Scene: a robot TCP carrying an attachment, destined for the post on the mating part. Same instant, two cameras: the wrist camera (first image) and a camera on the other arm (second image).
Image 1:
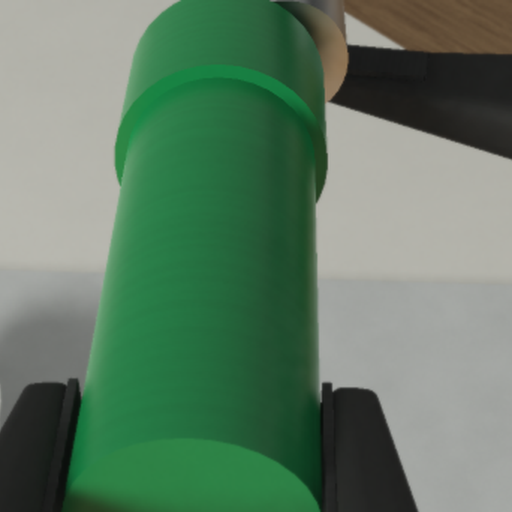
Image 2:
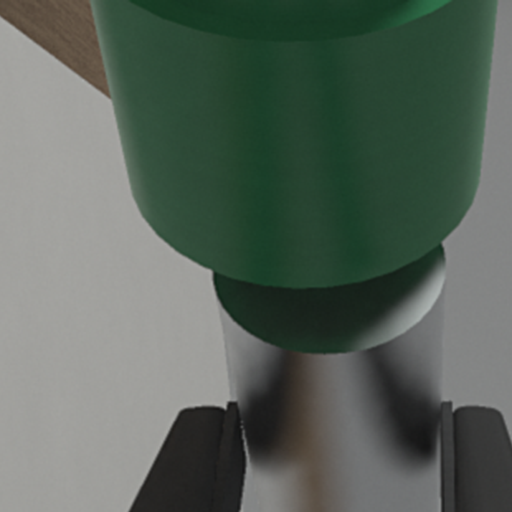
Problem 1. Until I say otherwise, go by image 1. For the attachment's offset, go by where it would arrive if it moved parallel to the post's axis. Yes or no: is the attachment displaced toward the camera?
No

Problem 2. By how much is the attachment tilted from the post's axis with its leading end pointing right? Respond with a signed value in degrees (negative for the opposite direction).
0

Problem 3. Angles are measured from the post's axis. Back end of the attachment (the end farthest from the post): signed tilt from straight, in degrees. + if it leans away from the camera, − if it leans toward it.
-2°

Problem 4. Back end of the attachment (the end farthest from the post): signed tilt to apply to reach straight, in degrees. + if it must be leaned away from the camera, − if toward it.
2°
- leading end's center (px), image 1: [227, 85]
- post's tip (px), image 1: [284, 62]
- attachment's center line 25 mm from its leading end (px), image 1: [220, 171]
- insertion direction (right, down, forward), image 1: [0.02, -0.74, 0.67]
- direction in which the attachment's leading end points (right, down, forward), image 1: [0.03, -0.72, 0.69]
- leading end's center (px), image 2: [306, 160]
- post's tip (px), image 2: [329, 263]
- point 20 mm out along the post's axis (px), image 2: [312, 70]
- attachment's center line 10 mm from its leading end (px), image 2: [300, 64]
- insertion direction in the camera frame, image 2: [0.00, 0.55, 0.84]
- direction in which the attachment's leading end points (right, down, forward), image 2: [-0.03, 0.55, 0.83]
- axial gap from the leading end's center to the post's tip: 3 mm
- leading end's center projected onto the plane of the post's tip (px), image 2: [309, 190]
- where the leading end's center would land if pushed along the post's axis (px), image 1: [228, 74]

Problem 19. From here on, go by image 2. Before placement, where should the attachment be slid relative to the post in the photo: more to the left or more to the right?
It should be slid more to the right.

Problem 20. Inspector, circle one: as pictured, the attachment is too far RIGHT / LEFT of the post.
Left

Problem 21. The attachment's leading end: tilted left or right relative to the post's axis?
left

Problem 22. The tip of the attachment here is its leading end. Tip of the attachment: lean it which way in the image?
Right
